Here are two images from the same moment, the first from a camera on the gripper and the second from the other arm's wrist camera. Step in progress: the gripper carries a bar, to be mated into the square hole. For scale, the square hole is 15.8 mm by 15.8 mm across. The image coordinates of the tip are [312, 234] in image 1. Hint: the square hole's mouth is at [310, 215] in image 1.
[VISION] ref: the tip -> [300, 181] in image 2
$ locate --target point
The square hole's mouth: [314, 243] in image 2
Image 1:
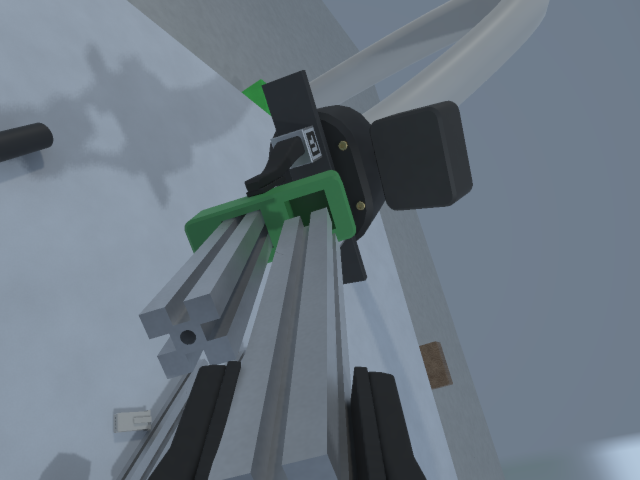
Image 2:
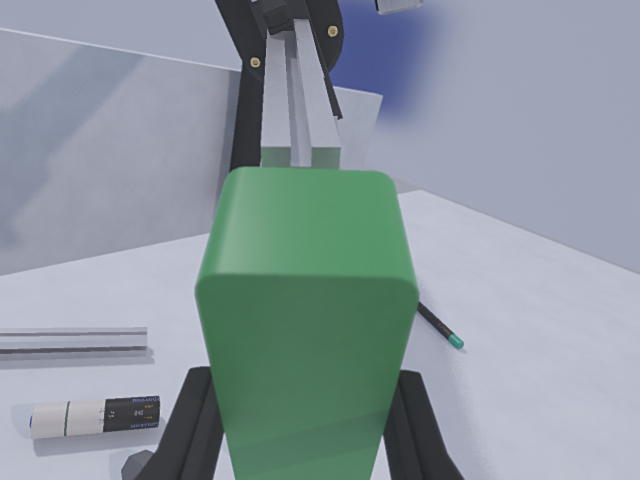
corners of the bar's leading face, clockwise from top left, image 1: [284, 220], [326, 207], [340, 247], [298, 259]
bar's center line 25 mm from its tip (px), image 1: [310, 262]
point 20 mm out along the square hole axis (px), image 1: [309, 227]
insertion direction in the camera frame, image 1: [-0.02, -0.25, 0.97]
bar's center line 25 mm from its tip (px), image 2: [295, 128]
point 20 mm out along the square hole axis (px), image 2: [315, 177]
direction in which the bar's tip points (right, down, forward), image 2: [0.08, 0.62, -0.78]
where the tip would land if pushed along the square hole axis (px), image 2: [296, 243]
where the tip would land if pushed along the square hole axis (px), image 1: [312, 222]
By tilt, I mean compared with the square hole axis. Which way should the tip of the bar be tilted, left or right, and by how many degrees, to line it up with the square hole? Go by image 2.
Left, 4 degrees
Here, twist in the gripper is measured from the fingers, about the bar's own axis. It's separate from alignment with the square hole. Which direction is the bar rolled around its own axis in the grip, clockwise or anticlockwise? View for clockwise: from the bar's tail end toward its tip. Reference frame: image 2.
anticlockwise
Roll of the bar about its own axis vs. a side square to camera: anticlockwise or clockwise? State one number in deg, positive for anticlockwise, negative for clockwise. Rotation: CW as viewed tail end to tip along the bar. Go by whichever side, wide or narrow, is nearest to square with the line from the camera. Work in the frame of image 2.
6
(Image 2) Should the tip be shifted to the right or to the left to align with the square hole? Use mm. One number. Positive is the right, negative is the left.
2.9
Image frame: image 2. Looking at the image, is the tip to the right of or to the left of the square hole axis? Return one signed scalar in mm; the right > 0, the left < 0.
-2.9
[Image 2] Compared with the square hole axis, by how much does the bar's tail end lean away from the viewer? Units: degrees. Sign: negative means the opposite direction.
3
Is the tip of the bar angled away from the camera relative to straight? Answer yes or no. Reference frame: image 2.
no
